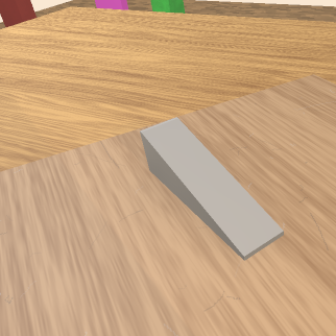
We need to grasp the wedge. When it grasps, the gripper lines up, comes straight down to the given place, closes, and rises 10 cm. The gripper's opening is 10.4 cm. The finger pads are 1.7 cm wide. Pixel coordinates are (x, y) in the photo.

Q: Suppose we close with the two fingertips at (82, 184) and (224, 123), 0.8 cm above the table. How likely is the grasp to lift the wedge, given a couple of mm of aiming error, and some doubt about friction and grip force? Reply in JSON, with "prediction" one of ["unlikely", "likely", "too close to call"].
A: {"prediction": "likely"}
